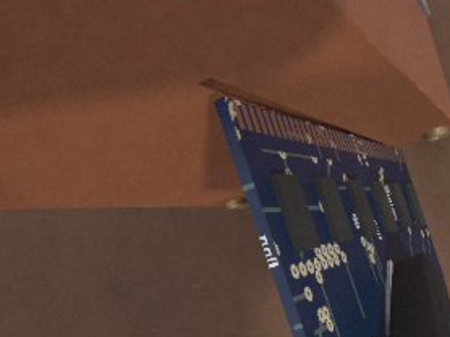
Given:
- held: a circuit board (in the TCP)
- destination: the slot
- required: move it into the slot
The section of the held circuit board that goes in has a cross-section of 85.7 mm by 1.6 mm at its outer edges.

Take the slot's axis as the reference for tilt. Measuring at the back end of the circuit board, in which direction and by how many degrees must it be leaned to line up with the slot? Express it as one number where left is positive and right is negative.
+2°
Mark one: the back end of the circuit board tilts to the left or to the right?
right
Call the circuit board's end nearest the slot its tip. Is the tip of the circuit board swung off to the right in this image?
No.
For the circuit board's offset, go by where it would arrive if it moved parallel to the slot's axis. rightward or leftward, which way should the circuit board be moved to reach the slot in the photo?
leftward
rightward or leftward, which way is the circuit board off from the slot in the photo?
rightward
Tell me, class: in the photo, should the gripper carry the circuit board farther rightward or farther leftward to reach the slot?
It should carry it farther leftward.
